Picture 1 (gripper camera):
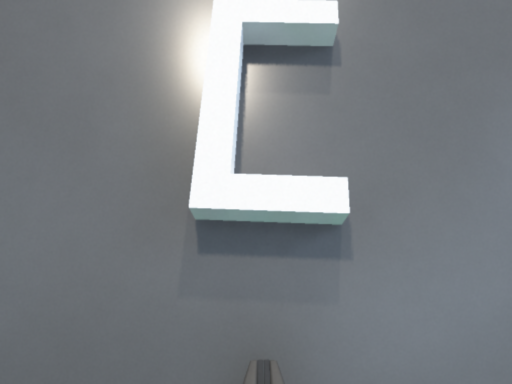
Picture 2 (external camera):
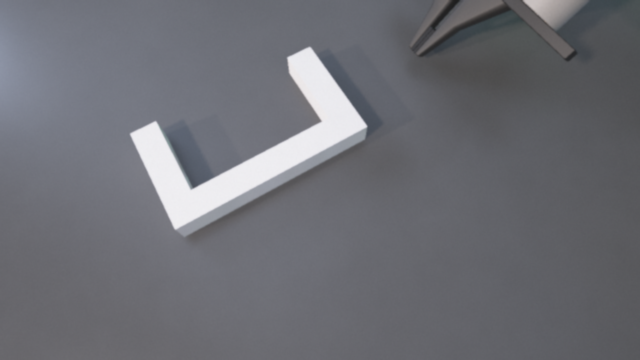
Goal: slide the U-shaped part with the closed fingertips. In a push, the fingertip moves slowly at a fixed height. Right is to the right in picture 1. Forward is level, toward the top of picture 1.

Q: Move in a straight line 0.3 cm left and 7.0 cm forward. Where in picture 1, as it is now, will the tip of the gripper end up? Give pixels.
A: (255, 179)

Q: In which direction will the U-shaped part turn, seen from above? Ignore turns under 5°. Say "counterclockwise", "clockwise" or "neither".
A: neither

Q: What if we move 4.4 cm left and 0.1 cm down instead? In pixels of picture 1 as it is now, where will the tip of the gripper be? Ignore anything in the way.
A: (136, 365)

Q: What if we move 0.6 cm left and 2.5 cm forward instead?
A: (245, 291)
